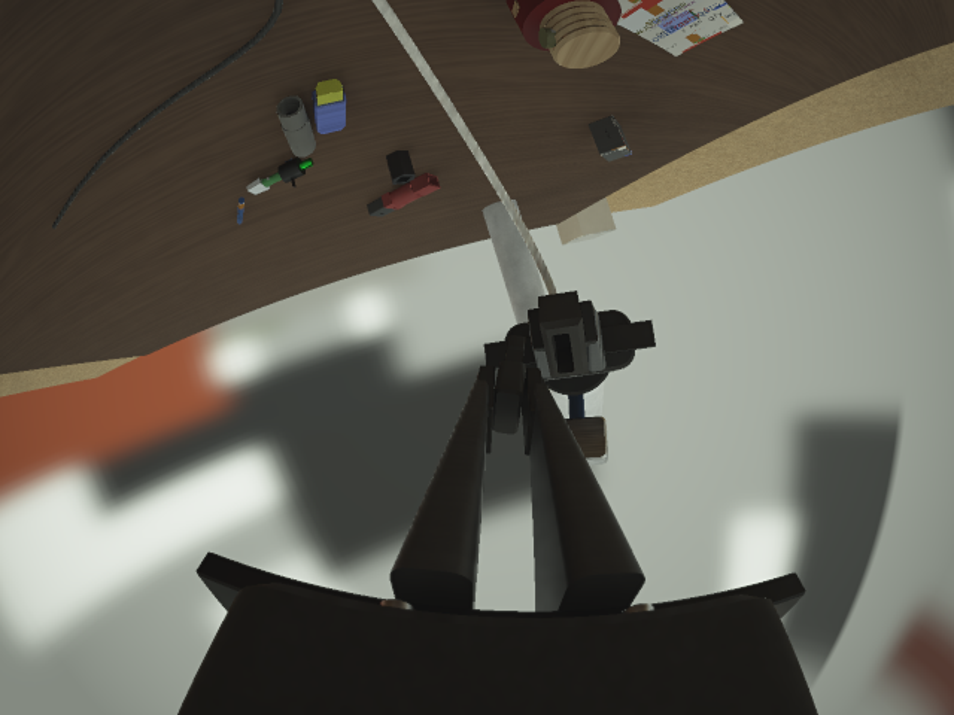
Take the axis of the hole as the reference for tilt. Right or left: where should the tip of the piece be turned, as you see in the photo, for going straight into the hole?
left

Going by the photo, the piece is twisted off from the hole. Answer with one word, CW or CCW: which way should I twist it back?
CCW

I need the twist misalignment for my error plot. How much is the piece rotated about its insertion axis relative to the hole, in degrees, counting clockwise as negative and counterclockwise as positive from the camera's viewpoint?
-16°

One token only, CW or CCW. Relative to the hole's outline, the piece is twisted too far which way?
CW

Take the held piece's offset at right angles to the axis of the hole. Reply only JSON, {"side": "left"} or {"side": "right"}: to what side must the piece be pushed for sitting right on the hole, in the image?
{"side": "right"}

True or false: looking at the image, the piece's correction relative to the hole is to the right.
True
